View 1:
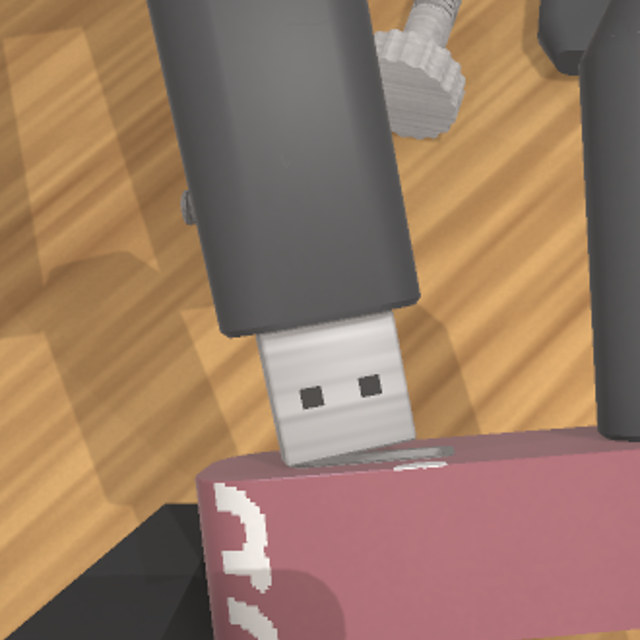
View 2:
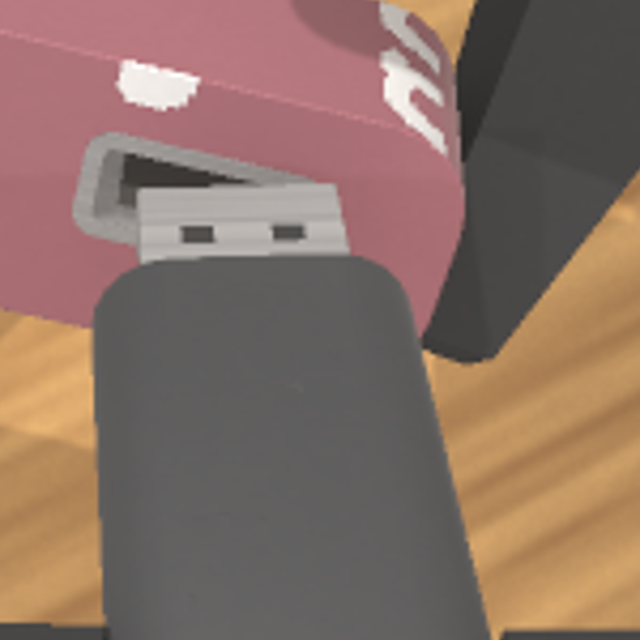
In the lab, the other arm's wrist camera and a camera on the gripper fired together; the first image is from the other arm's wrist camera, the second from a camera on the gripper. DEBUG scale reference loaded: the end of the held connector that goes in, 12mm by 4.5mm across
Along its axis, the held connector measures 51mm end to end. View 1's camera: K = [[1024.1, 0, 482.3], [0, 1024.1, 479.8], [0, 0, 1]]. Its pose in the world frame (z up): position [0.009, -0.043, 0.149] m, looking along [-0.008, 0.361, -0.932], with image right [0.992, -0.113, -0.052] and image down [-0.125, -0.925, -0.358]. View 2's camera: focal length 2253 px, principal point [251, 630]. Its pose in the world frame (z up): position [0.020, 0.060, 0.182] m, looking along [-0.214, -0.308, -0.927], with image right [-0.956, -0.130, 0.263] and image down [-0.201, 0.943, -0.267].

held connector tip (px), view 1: [349, 450]
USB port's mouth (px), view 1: [374, 456]
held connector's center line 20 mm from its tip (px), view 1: [305, 230]
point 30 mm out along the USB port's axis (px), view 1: [344, 118]
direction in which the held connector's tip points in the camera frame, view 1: [0.17, 0.96, 0.21]
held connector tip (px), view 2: [235, 216]
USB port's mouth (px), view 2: [199, 207]
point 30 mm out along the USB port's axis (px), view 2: [172, 515]
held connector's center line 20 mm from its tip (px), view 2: [262, 408]
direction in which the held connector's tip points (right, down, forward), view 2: [-0.08, -0.65, 0.75]
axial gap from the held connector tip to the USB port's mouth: 0.8 mm
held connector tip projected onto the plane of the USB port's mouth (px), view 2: [236, 210]
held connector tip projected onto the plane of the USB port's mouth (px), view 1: [350, 459]
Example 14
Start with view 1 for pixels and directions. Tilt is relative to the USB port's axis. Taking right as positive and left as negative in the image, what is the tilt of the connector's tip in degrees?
5.9°
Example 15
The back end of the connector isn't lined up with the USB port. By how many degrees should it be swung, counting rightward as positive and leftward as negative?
+5.9°
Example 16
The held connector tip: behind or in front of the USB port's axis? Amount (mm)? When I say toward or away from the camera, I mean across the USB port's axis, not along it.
0.2 mm in front
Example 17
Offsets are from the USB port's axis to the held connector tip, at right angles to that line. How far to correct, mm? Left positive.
-2.2 mm
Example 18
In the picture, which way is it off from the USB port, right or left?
left
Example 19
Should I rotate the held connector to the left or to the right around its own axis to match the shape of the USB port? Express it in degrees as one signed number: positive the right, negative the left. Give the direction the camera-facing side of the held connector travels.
-13.3
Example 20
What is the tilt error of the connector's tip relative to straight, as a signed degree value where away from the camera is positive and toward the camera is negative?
+1.6°
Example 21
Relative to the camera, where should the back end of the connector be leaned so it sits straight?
Away from the camera
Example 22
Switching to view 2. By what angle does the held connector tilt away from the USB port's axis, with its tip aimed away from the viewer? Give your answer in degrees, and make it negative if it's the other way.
0.9
